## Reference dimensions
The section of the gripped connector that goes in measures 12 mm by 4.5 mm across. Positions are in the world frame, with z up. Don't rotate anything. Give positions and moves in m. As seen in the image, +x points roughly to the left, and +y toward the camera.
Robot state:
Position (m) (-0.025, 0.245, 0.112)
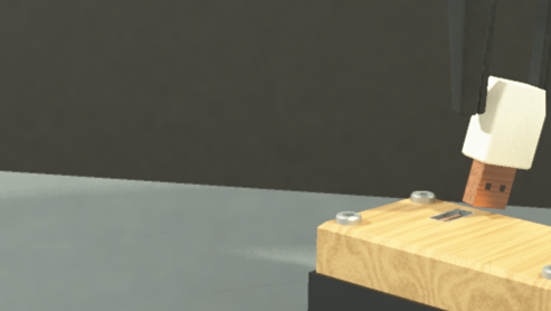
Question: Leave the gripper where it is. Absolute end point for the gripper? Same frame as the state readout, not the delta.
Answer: (-0.025, 0.245, 0.112)
